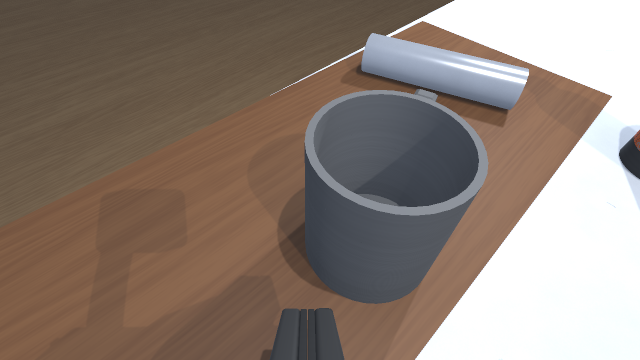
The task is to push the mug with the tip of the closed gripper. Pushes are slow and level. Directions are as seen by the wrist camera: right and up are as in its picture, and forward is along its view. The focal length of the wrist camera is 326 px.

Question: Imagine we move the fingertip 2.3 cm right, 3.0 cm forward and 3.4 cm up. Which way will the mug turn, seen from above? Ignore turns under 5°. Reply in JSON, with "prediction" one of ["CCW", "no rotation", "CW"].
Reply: {"prediction": "no rotation"}

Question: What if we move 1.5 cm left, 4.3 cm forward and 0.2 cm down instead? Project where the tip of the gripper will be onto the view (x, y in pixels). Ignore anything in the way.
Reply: [279, 291]

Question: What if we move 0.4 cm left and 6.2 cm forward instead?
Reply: [304, 276]
